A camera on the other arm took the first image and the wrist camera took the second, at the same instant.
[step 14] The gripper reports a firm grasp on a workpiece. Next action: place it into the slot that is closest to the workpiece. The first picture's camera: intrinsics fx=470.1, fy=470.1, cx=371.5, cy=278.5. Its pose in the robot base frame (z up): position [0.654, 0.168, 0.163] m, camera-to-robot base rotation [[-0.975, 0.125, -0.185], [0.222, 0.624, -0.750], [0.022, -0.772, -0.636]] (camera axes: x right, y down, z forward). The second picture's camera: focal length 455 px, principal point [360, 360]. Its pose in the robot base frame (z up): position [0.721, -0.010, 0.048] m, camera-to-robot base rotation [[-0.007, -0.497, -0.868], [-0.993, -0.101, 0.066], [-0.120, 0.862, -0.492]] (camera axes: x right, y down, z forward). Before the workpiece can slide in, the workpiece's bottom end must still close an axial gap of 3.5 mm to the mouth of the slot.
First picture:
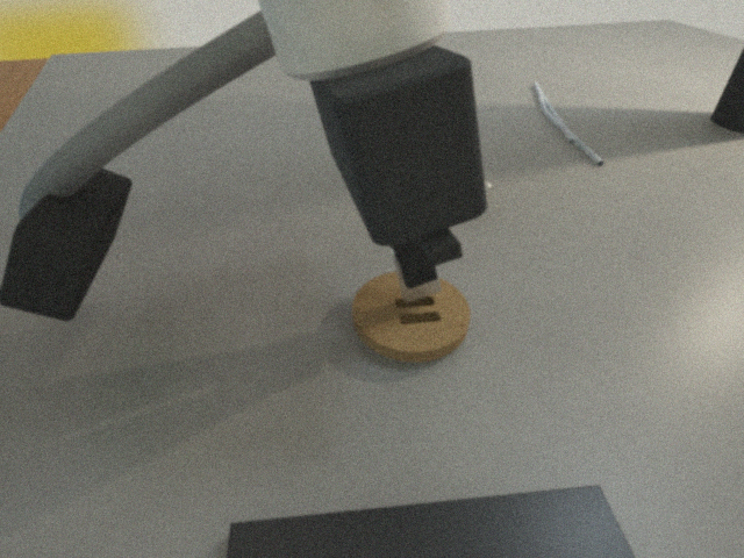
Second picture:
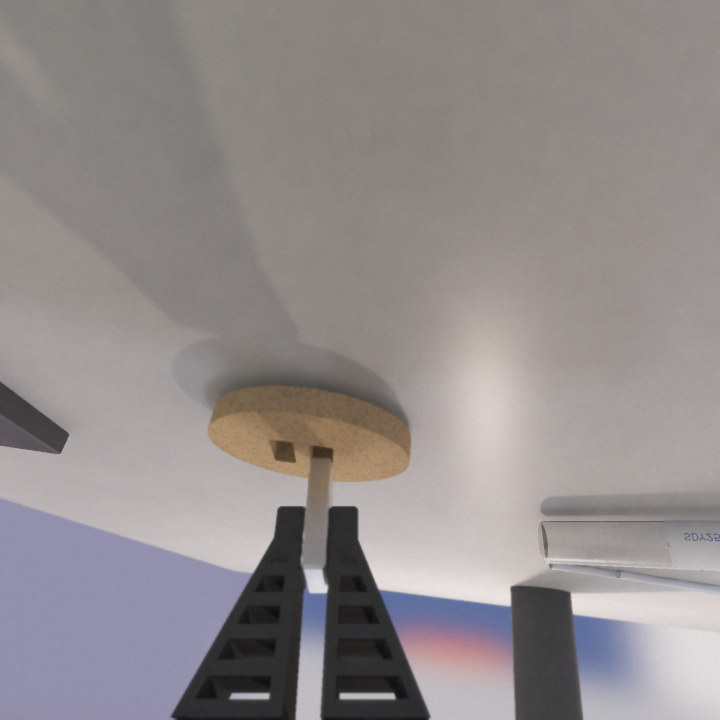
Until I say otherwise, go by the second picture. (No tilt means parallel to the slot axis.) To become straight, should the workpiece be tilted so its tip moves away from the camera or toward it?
It should be tilted so its tip moves toward the camera.
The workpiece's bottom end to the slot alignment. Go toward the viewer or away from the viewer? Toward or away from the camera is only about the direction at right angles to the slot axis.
Toward
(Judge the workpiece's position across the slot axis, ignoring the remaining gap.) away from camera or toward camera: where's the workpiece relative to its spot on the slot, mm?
away from camera, 3.7 mm
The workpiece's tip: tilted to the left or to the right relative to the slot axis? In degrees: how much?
Left, 5°
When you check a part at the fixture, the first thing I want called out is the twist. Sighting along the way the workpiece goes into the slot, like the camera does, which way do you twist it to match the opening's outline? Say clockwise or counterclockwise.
clockwise
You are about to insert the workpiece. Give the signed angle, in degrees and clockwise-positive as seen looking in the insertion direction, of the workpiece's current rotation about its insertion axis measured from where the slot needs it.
-5°
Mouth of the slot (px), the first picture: [414, 302]
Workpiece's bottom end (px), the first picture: [422, 295]
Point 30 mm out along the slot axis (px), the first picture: [420, 252]
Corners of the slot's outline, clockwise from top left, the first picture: [393, 299], [432, 296], [435, 305], [396, 308]
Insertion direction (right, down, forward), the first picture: [-0.02, 0.77, 0.64]
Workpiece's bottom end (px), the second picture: [322, 473]
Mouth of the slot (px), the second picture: [321, 457]
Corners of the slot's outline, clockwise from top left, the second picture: [309, 444], [333, 448], [332, 468], [310, 465]
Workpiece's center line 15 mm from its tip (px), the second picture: [319, 523]
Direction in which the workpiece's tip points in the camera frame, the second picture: [0.00, -0.73, 0.69]
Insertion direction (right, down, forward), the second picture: [0.12, -0.86, 0.49]
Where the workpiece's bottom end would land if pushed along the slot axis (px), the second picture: [324, 461]
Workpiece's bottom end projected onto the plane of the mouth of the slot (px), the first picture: [421, 300]
